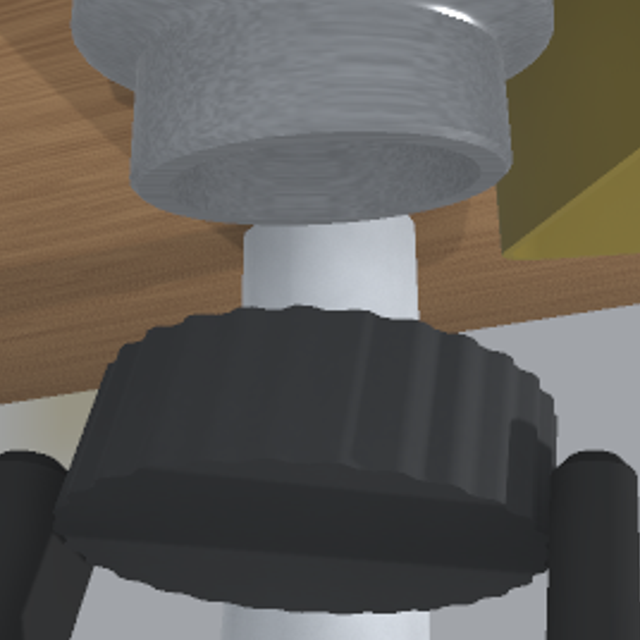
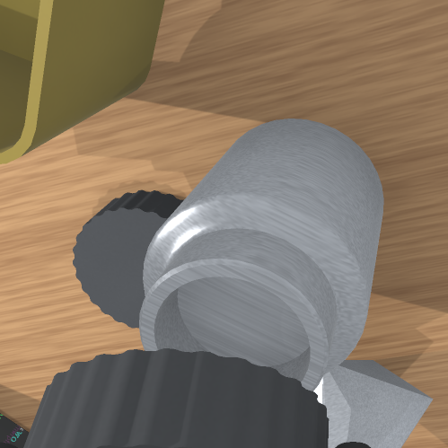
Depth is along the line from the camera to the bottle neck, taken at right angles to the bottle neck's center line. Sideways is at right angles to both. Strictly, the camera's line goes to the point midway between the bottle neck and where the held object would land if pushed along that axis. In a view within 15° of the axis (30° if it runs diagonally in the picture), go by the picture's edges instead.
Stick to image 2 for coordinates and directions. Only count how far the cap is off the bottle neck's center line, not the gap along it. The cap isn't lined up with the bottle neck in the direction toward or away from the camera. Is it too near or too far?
Too near
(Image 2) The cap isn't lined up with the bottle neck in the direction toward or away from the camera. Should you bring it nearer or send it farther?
Farther
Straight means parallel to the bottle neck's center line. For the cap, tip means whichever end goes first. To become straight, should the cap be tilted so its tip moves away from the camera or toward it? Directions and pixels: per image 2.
It should be tilted so its tip moves away from the camera.
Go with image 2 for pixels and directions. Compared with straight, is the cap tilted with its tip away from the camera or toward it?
It's tilted with its tip toward the camera.
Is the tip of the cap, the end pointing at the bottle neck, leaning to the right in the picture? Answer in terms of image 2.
No
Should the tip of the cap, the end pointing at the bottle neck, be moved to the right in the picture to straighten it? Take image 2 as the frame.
Yes
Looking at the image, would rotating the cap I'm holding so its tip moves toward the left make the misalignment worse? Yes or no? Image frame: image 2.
Yes
